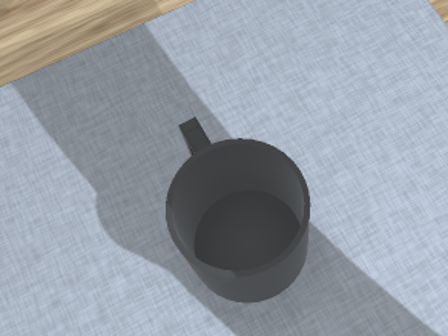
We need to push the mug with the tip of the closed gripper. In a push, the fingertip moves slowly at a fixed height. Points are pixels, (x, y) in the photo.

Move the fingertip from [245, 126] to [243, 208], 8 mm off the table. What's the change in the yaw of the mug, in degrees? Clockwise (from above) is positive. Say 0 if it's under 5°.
0
